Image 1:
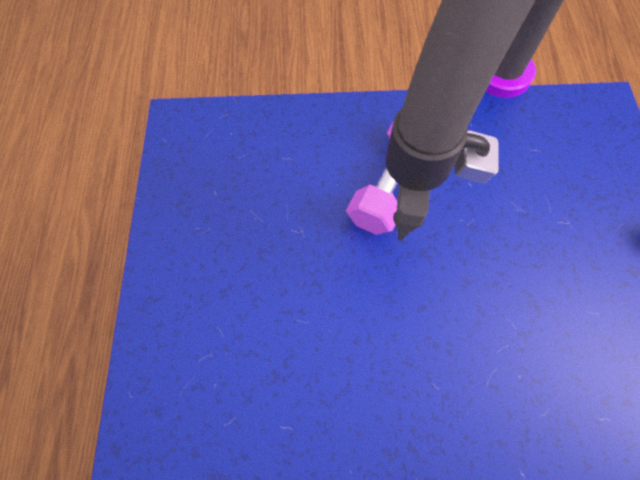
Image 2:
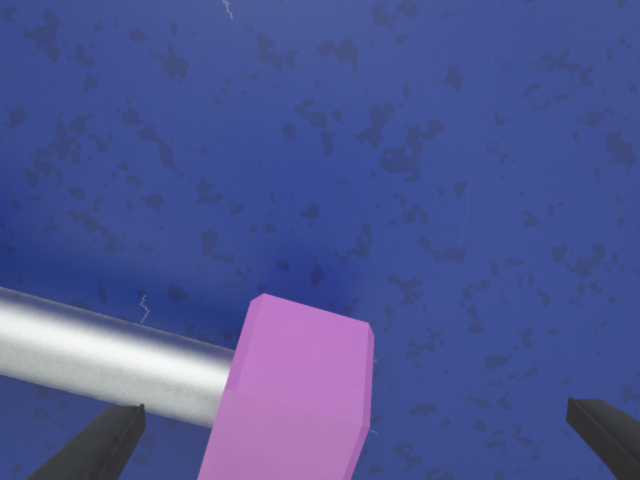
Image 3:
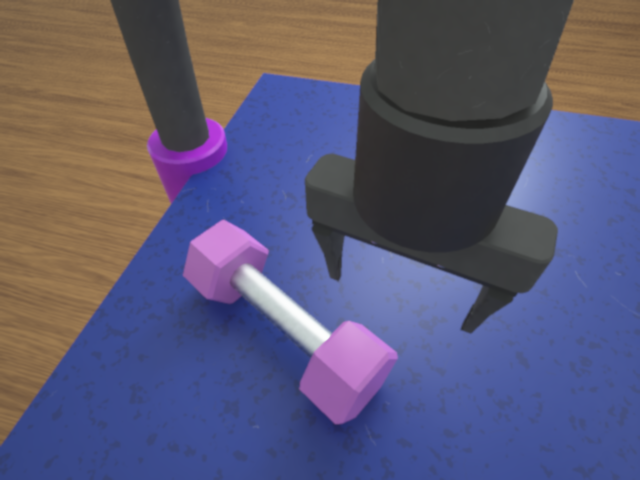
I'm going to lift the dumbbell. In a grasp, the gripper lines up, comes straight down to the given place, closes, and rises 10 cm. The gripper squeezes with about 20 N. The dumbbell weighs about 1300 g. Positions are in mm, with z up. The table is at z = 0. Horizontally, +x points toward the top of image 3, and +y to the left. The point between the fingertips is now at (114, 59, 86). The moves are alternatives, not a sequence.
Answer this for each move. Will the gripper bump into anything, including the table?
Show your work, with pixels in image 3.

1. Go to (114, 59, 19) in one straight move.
Path of the gripper's tip: (397, 302) to (385, 347)
Height above the table: 86 mm to 19 mm
Nothing is in the way.
Answer: No

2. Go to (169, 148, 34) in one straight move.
Path of the gripper's tip: (397, 302) to (272, 277)
Height above the table: 86 mm to 34 mm
After 91 mm, a finger hits the dumbbell at (243, 251).
Answer: Yes

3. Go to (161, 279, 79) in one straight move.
Path of the gripper's tip: (397, 302) to (84, 254)
Height above the table: 86 mm to 79 mm
Nothing is in the way.
Answer: No

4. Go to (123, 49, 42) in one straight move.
Path of the gripper's tip: (397, 302) to (401, 323)
Height above the table: 86 mm to 42 mm
Nothing is in the way.
Answer: No
